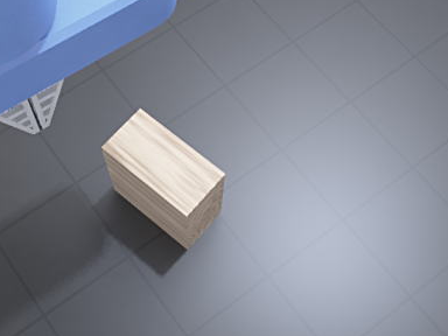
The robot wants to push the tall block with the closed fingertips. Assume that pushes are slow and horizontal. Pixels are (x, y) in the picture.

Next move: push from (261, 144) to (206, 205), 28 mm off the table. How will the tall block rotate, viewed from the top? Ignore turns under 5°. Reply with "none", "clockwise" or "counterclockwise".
clockwise
